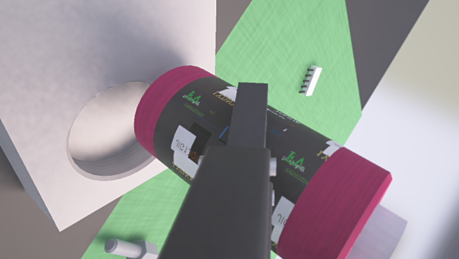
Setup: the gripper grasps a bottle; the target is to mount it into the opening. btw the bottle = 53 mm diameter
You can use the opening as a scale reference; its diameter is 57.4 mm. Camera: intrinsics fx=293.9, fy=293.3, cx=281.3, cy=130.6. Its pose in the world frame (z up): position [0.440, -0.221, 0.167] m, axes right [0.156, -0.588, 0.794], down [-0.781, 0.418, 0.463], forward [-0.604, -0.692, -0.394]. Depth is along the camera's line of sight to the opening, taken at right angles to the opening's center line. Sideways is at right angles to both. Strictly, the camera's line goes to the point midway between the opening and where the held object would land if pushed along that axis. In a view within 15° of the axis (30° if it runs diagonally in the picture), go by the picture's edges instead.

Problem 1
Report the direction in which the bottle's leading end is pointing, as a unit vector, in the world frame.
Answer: [0.00, 0.00, -1.00]
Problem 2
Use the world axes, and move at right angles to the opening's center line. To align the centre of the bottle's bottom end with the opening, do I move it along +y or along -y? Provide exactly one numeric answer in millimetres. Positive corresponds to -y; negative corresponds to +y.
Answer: -21
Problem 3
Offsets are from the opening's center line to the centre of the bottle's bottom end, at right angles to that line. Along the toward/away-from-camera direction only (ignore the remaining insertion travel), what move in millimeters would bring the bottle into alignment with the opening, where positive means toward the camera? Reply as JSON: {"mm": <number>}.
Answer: {"mm": 2}
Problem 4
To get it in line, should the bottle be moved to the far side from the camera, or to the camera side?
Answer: To the camera side, 2 mm.
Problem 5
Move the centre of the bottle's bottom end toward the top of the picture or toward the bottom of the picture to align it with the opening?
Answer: down
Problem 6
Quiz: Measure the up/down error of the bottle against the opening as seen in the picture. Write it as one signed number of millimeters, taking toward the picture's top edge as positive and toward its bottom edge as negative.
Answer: +24 mm
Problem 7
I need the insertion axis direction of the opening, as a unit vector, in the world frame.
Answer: [0.00, 0.00, -1.00]
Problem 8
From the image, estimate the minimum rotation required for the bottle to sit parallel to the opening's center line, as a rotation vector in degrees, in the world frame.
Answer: [0, 0, 0]
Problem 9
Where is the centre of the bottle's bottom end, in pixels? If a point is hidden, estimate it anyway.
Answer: (177, 109)
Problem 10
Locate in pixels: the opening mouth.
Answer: (130, 132)
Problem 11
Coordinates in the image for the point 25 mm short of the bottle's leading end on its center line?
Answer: (209, 131)
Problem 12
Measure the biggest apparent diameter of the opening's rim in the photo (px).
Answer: 114
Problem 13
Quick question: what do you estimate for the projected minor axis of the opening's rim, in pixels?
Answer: 81
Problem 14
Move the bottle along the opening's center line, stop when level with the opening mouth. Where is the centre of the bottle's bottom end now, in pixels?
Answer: (161, 99)
